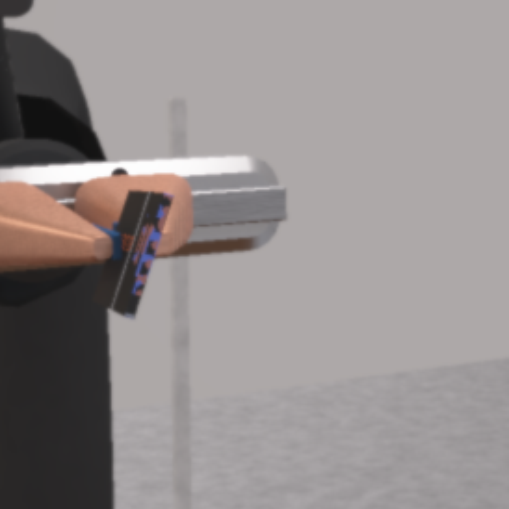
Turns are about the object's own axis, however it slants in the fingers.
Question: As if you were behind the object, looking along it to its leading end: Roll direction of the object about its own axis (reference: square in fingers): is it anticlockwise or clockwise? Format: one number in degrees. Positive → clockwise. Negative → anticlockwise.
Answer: -20
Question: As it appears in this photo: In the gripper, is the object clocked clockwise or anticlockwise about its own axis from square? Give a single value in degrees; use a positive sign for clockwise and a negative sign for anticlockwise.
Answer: 20
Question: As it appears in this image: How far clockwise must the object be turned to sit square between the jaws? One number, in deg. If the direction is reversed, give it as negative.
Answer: -20
